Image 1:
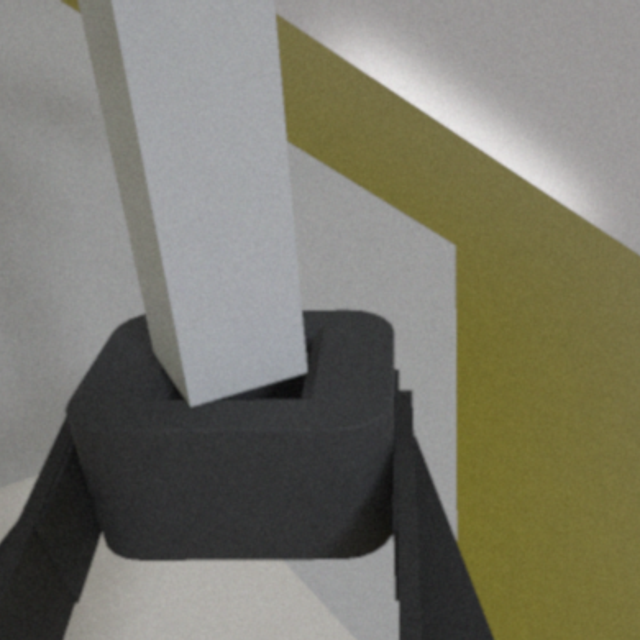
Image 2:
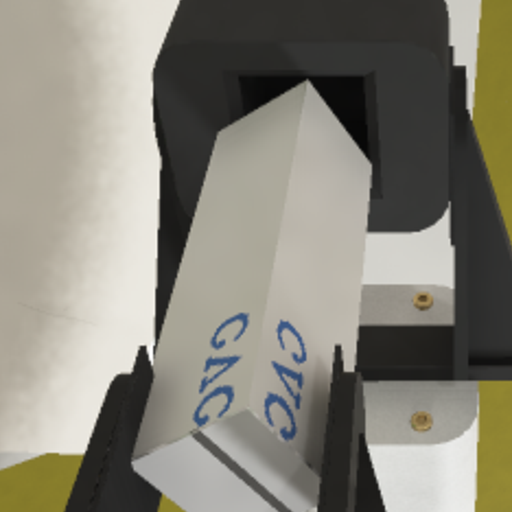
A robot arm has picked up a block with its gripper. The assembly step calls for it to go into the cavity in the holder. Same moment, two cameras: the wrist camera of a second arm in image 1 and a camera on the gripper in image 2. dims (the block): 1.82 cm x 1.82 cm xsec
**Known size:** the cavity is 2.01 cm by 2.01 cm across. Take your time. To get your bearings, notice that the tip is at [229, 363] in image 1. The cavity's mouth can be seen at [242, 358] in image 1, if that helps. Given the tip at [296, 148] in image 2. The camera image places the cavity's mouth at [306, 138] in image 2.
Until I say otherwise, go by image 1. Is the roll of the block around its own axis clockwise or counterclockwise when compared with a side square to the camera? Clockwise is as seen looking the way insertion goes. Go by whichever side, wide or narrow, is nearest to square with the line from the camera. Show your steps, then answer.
Across its tip, its midline runs from [171, 379] to [283, 348]
Square to the camera, that would run from [168, 371] to [287, 355]
So it's rolled about 16° counterclockwise
=> counterclockwise
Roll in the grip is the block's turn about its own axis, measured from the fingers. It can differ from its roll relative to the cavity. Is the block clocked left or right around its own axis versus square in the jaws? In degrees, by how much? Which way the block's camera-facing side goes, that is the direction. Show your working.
Across its tip, its midline runs from [171, 379] to [283, 348]
Square in the fingers, that would run from [170, 363] to [287, 362]
So it's rolled about 31° right
=> right, 31°
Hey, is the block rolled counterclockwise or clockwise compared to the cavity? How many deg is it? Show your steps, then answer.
Across its tip, its midline runs from [171, 379] to [283, 348]
Matched to the cavity, that would run from [170, 363] to [287, 362]
So it's rolled about 31° counterclockwise
=> counterclockwise, 31°
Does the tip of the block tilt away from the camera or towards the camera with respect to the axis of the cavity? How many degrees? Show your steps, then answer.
If it were straight, the block would be seen about 60° from end-on
It's seen about 60° from end-on
Its back end leans 60 - 60 = 0°
=> 0°
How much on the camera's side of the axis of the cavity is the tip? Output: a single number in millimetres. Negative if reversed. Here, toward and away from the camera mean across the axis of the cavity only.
+1.3
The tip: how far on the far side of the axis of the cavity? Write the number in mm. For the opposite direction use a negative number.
-1.3
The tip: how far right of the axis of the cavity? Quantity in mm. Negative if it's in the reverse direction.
-2.2
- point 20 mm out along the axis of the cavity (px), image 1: [225, 236]
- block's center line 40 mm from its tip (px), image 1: [186, 90]
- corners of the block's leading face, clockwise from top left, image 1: [154, 353], [261, 325], [307, 373], [190, 408]
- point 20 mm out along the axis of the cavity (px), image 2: [294, 207]
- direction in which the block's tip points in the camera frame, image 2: [-0.02, -0.72, 0.69]
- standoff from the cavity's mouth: 0.1 mm
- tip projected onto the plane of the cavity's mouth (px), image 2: [296, 147]
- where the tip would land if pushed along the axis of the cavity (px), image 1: [229, 364]
